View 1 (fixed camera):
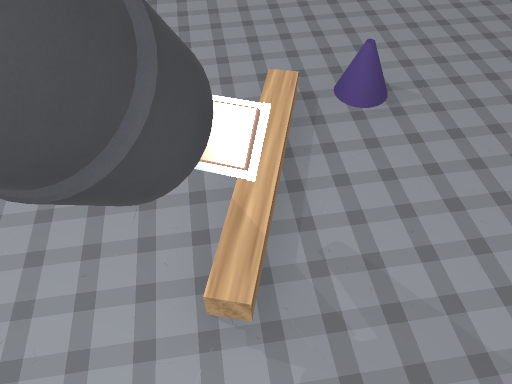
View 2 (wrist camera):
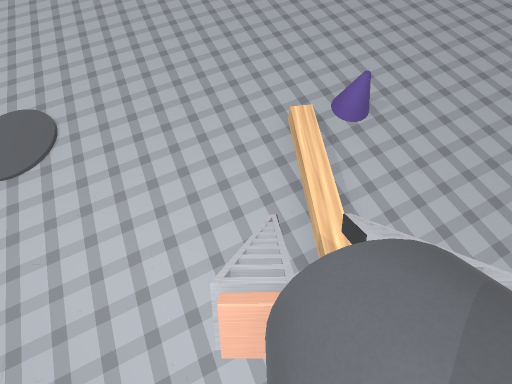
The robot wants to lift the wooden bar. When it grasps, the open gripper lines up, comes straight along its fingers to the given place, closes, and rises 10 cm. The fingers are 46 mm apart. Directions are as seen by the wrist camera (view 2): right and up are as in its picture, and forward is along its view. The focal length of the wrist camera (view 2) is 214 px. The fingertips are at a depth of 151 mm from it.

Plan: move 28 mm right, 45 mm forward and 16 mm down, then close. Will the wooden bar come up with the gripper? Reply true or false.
true
